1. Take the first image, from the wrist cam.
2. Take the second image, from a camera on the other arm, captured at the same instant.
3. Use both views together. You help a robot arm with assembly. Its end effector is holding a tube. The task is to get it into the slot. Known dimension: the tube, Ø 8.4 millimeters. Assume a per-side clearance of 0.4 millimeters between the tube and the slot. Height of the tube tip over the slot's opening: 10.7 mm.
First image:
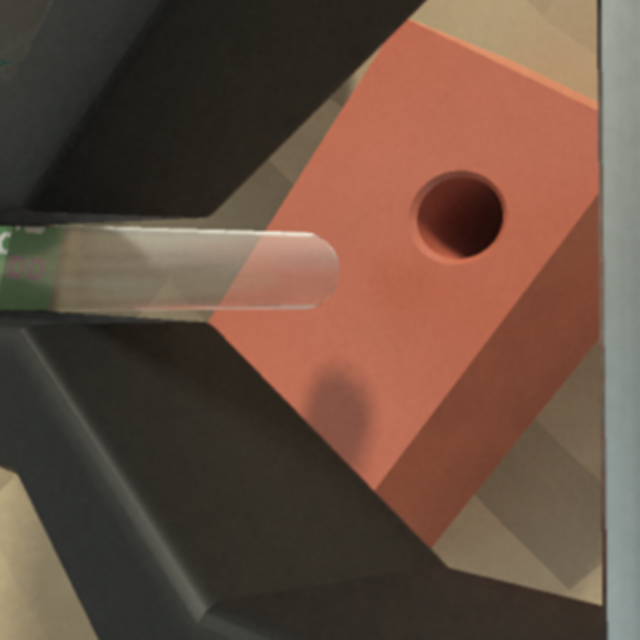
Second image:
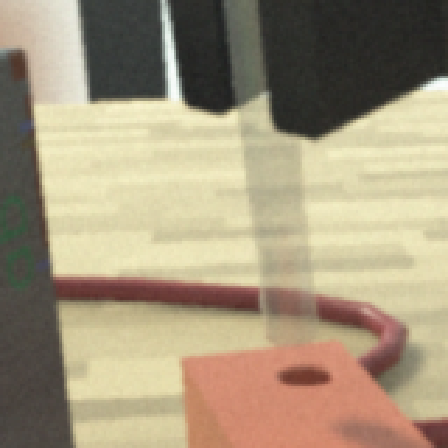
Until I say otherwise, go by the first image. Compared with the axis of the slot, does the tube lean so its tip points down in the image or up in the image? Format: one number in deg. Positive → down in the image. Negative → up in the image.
-6
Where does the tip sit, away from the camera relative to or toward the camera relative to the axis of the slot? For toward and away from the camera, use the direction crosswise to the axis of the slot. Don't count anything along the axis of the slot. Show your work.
The first image: tip at (310, 270), slot at (456, 217)
The second image: tip at (292, 337), slot at (306, 375)
Let g be the gap along the axis, d the offset away from the first image's camera, and s the offset downward in the first image
s ≈ 8.5 mm
In the first image it looks 12.2 mm out along the axis: 0.43 g + 0.9 d - 0.06 s = 12.2
In the second image it looks 5.9 mm out along the axis: 0.94 g - 0.2 d - 0.26 s = 5.9
Solving: g = 10.6 mm, d = 9.1 mm
Answer: away
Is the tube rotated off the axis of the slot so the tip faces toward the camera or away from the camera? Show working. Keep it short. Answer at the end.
Tip at (310, 270)
30 mm back along its center line: (96, 268)
If it were straight, that would be at (138, 248)
The difference has a component of 41.2 px away from the camera
At about 8.21 px/mm, that's 41.2 / 8.21 = 5.0 mm
Its rear end leans asin(5.0 / 30) = 10° that way, so its tip points toward the camera
Answer: toward
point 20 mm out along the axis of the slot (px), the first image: (360, 197)
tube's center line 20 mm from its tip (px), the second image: (278, 213)
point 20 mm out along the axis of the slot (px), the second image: (303, 254)
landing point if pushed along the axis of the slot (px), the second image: (294, 402)
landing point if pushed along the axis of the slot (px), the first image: (361, 277)
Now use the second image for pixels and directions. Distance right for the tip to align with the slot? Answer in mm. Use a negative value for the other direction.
2.1
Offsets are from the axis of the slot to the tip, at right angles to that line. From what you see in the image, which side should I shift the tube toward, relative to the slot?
The right
